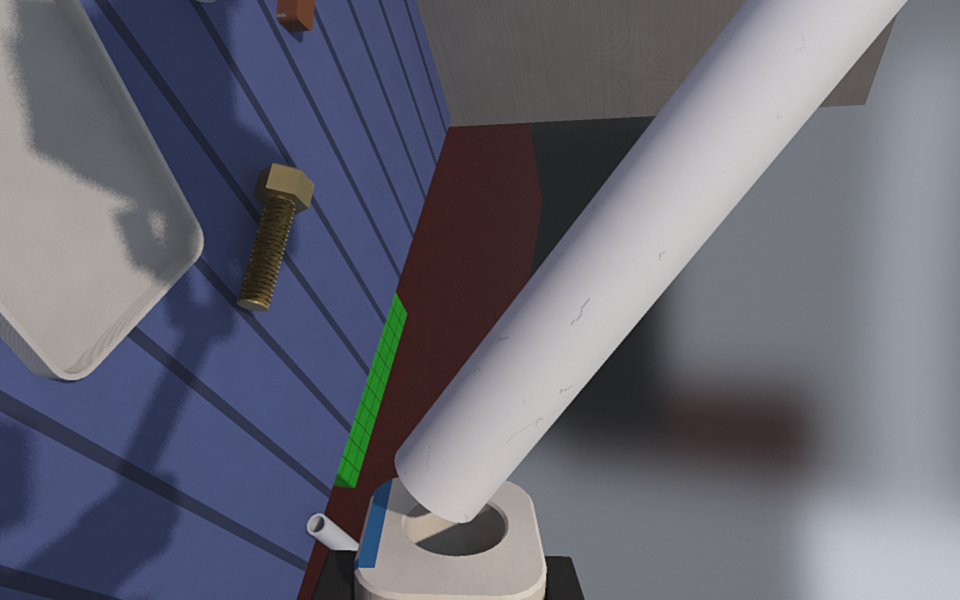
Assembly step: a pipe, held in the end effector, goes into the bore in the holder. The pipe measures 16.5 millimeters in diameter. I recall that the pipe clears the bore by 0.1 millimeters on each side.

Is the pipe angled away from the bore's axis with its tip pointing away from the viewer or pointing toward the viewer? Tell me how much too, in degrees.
away, 3°
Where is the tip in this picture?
(436, 482)
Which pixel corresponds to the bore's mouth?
(455, 521)
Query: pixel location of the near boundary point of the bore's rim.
(454, 554)
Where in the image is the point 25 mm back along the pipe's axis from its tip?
(528, 367)
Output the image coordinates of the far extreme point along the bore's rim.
(455, 493)
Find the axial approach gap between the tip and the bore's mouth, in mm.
6.5 mm
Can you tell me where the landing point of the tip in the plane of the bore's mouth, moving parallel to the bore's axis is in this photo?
(435, 517)
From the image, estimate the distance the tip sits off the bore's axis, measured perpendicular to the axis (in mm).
3.5 mm
